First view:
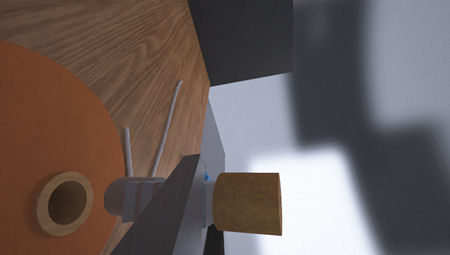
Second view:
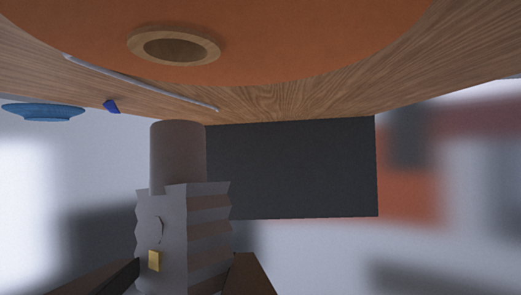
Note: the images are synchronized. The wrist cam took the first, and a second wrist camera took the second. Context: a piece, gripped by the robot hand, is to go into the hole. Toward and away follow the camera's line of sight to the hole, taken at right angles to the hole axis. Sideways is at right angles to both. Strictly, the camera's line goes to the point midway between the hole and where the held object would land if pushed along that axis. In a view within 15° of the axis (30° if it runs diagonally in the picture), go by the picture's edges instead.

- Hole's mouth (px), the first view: (69, 201)
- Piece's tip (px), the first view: (119, 195)
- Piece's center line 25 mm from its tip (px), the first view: (156, 197)
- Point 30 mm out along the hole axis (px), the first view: (117, 195)
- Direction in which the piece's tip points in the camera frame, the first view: [-0.96, 0.06, 0.28]
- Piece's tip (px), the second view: (178, 126)
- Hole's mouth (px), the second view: (177, 51)
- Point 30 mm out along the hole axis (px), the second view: (181, 127)
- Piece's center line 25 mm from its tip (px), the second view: (179, 189)
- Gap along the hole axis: 2.93 cm
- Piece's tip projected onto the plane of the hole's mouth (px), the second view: (174, 53)
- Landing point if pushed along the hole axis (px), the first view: (72, 201)
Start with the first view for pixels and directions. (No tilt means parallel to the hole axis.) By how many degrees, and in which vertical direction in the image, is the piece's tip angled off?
7.5° up
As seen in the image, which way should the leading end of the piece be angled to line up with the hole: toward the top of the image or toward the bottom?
bottom
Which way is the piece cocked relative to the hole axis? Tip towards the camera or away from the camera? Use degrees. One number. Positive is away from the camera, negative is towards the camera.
8.5
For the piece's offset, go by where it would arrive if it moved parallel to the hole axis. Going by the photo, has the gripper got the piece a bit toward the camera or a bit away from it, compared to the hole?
A bit away from the camera, 2.1 mm.
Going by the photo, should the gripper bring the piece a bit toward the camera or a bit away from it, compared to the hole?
A bit toward the camera, 2.1 mm.
